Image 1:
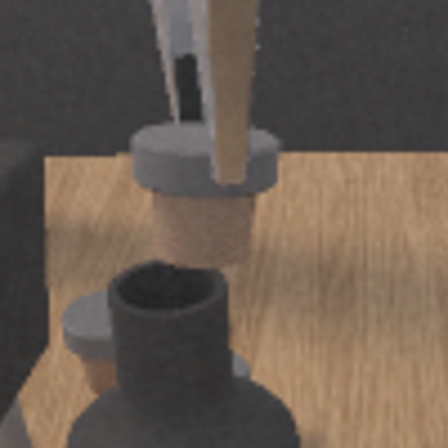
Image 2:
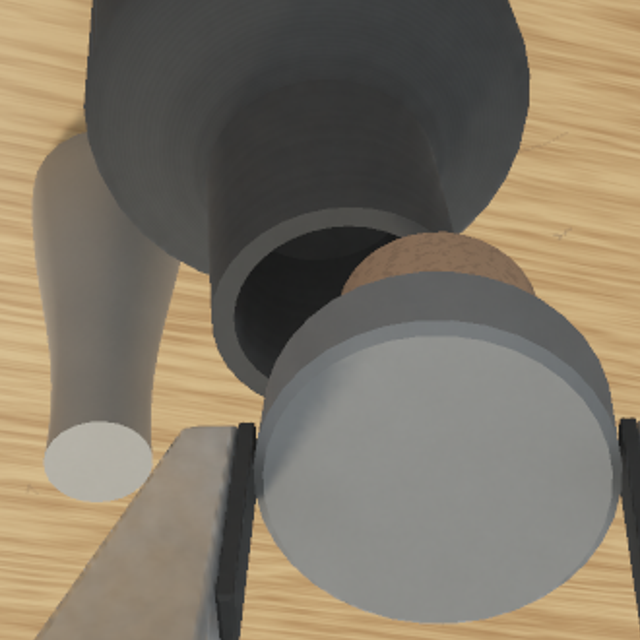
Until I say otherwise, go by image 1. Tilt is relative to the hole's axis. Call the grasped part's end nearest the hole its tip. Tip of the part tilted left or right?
Left
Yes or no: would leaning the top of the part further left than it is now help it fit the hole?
yes
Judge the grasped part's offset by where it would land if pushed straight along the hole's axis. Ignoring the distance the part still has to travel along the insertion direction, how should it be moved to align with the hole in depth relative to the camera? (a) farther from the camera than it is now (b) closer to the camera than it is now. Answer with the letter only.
a
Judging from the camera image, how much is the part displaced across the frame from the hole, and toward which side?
9 mm toward the right
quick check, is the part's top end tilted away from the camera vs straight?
yes
